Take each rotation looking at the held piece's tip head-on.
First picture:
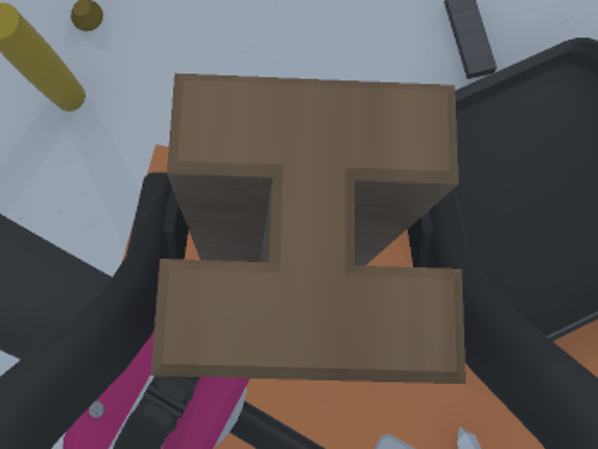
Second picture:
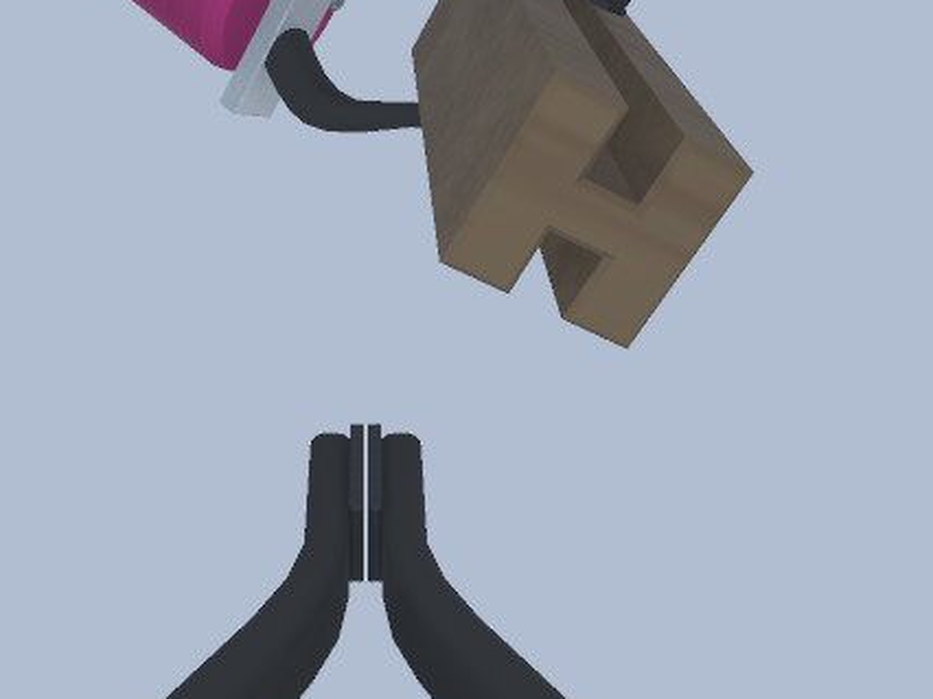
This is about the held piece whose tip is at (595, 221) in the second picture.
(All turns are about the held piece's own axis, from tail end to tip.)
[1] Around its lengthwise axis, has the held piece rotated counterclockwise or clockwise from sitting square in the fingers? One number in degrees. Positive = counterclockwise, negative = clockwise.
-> 1.5
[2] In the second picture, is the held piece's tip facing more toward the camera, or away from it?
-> toward
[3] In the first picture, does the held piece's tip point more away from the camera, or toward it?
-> away
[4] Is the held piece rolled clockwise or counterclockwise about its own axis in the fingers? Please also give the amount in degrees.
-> 1.5 degrees counterclockwise
